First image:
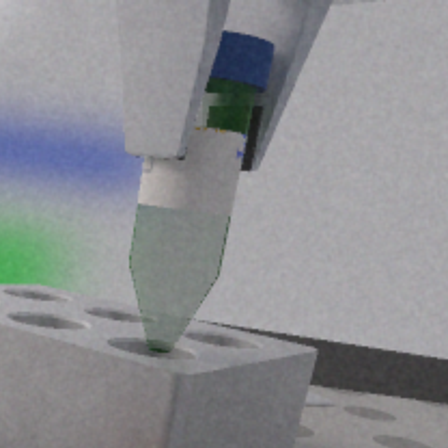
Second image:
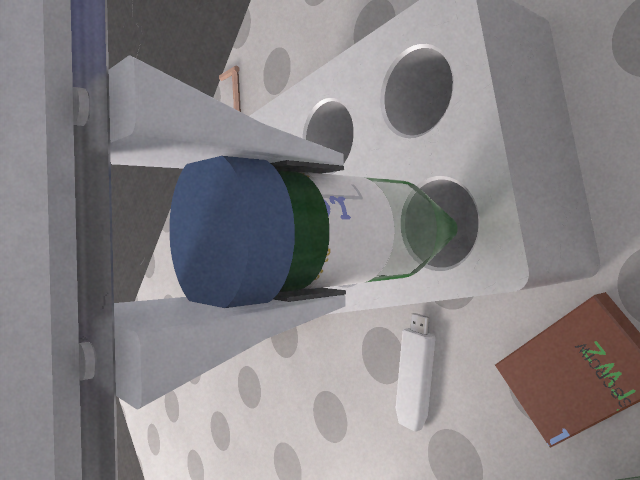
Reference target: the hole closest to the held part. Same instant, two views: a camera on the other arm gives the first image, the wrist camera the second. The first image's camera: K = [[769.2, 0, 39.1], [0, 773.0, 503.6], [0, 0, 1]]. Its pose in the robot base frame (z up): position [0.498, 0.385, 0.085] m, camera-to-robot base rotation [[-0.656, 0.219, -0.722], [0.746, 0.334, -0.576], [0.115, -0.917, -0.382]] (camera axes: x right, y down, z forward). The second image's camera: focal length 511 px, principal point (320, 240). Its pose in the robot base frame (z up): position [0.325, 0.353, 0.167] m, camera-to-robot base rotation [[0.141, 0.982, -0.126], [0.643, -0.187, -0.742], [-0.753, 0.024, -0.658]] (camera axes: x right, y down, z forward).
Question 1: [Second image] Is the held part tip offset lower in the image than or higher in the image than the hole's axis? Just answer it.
lower
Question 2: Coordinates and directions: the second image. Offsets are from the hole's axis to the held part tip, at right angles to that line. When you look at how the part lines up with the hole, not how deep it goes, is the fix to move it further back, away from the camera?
Yes
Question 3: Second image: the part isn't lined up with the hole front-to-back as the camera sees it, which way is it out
forward, toward the camera
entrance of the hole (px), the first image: (153, 347)
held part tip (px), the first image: (159, 350)
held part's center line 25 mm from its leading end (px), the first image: (175, 258)
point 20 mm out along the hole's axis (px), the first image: (165, 276)
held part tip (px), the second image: (448, 228)
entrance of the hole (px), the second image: (437, 223)
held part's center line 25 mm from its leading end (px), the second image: (389, 229)
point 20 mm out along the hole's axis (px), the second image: (391, 223)
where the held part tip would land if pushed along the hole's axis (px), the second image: (448, 228)
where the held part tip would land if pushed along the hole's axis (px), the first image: (159, 351)
